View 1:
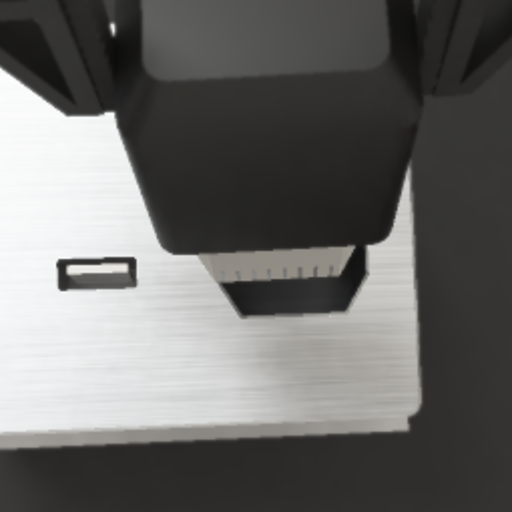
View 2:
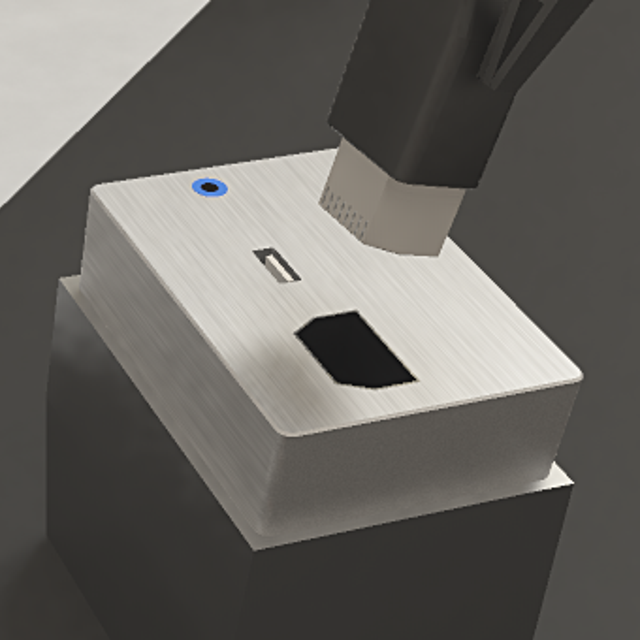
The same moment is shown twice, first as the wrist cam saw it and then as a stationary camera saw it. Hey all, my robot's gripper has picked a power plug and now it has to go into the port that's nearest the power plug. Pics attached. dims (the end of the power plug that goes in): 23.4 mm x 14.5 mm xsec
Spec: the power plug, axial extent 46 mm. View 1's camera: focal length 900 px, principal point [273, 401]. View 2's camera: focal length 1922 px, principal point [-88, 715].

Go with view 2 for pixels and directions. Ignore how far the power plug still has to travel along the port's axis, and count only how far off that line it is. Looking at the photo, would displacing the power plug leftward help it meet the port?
No
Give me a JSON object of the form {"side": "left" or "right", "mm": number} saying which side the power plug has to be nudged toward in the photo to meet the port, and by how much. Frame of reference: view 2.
{"side": "right", "mm": 1.6}
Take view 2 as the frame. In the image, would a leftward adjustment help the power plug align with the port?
No
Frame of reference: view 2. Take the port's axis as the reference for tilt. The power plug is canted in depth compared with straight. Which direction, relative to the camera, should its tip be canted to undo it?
Away from the camera
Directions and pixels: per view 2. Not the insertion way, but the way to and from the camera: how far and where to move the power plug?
4.3 mm closer to the camera
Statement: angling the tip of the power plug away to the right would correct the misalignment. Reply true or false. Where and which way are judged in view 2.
true
